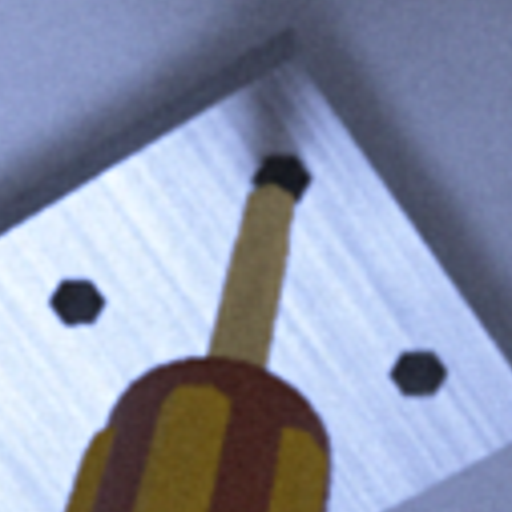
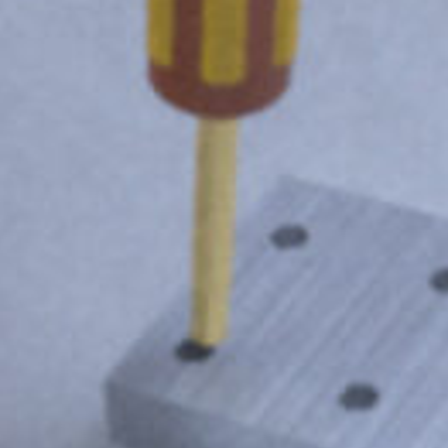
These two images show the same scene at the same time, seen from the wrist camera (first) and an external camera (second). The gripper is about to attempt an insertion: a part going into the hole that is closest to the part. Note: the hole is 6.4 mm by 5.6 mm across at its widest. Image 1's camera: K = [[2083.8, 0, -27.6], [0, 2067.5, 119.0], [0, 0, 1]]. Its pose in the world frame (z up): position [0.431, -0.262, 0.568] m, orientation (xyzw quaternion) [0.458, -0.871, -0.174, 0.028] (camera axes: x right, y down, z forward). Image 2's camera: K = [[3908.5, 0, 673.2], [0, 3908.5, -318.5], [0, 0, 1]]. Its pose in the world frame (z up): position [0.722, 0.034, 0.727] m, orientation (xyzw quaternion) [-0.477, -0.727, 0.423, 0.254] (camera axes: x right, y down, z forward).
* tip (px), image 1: [270, 206]
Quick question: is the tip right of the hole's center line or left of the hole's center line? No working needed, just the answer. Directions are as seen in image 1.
left
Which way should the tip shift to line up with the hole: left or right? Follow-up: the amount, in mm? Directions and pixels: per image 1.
1.4 mm right
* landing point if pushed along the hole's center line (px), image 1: [269, 196]
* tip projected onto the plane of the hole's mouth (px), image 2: [211, 348]
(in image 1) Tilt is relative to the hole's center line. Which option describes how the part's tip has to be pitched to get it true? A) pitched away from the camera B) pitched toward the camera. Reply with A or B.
A
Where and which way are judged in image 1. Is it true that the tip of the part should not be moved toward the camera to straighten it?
Yes
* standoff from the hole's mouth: 2.8 mm
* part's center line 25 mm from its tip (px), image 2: [214, 204]
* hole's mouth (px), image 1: [282, 180]
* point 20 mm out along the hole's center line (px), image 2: [181, 241]
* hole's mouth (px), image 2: [194, 348]
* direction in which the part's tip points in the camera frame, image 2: [-0.10, 0.82, 0.56]
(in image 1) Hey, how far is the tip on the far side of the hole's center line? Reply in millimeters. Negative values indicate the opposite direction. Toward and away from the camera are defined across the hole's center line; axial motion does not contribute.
1.9
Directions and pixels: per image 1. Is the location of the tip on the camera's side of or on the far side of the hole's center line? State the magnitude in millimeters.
1.9 mm to the far side
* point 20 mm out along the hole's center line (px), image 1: [287, 250]
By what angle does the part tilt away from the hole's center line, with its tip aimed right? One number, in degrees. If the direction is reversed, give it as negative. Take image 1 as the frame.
7
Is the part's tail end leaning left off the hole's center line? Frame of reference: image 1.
yes
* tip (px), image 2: [209, 333]
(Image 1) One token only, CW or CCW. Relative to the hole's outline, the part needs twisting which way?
CW
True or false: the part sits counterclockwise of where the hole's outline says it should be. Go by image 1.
True.
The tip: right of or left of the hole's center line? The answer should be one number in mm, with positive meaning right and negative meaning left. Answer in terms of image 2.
2.3
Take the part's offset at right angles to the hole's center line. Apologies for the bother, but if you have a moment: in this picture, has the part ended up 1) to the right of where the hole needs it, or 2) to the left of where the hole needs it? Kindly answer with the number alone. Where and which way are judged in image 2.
1
